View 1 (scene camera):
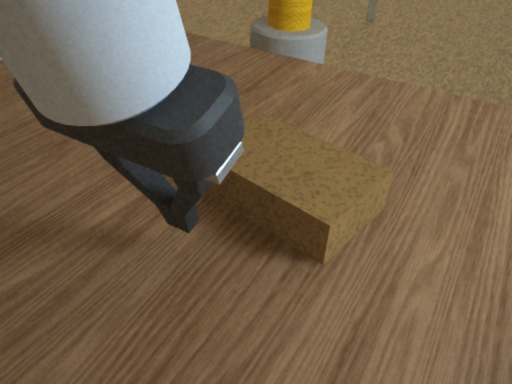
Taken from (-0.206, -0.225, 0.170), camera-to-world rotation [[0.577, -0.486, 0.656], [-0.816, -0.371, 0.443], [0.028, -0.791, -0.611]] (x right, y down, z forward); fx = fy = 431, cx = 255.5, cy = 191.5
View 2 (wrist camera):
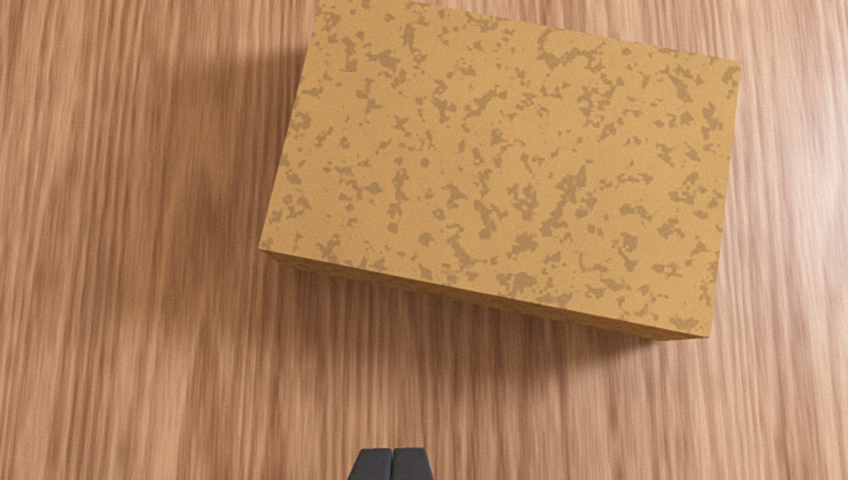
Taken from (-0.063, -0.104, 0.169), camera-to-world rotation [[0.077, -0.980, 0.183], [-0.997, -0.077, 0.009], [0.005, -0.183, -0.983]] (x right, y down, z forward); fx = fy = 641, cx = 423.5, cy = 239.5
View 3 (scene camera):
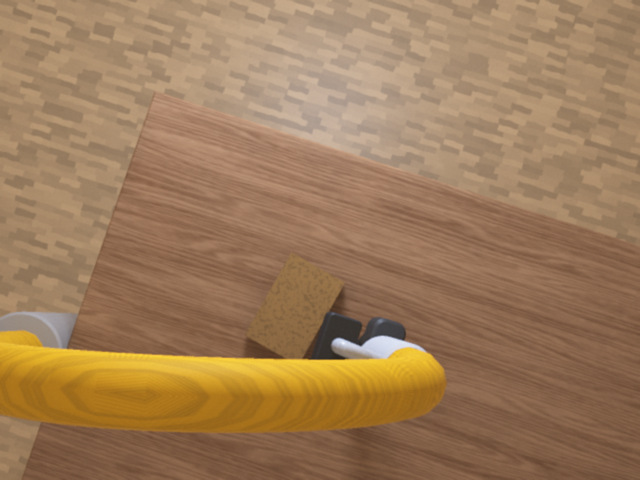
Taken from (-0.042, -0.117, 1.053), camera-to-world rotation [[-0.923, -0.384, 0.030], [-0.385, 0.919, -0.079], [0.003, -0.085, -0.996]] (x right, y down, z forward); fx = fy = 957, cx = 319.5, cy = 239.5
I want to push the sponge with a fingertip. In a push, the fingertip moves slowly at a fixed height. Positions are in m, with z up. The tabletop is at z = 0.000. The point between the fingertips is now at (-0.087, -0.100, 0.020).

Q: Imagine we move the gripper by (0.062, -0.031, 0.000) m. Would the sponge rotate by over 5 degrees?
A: Yes.

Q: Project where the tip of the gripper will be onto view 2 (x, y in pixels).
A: (545, 208)

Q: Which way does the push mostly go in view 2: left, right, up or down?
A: up

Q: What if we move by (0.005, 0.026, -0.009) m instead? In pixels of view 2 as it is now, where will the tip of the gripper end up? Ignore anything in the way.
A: (286, 434)
